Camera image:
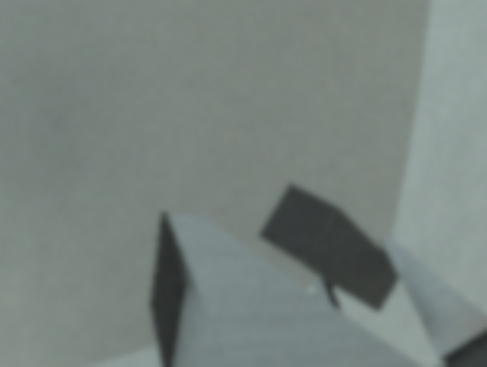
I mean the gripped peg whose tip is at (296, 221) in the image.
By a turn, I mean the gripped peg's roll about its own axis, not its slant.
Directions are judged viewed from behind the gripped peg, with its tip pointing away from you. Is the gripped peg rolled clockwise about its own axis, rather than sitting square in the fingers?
yes

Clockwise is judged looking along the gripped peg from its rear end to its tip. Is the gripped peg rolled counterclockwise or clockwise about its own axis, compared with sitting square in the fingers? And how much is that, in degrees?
clockwise, 31°

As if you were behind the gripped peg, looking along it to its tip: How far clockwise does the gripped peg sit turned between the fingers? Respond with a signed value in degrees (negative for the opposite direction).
31

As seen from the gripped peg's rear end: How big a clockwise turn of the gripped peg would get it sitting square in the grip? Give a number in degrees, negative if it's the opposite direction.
-31
